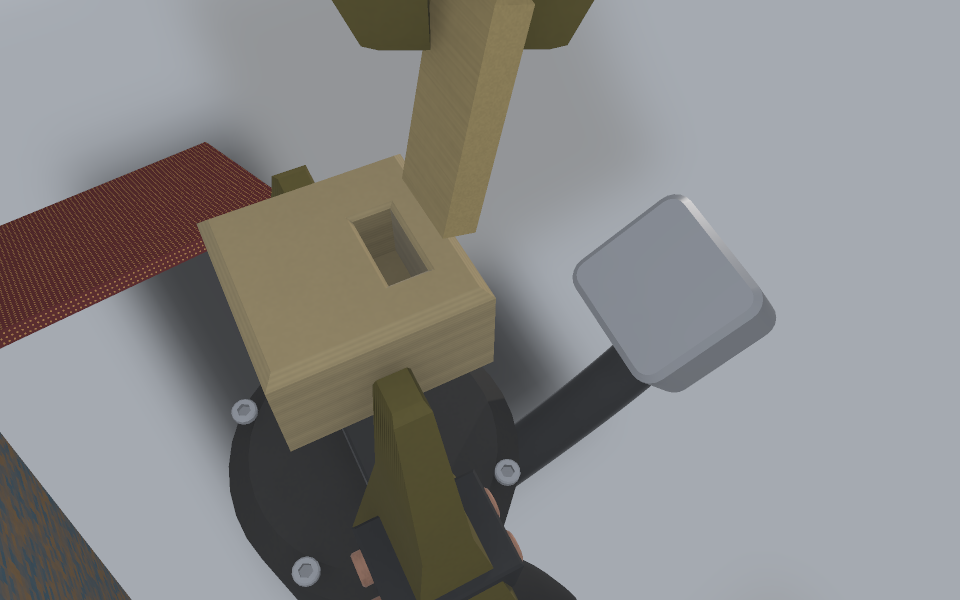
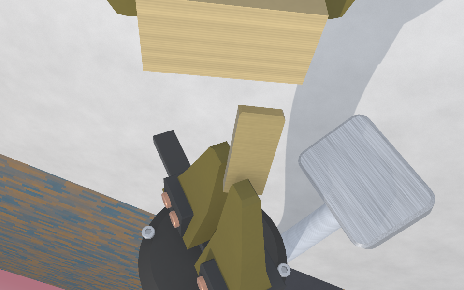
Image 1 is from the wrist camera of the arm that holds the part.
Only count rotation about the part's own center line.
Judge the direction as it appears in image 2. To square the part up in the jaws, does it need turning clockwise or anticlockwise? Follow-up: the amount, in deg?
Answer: anticlockwise, 27 degrees

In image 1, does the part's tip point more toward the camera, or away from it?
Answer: away

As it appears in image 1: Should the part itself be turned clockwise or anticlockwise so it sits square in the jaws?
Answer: clockwise

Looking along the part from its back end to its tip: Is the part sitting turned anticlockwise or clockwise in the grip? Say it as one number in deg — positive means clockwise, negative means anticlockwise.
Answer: -27

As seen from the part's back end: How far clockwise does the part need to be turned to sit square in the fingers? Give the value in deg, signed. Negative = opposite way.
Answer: +27
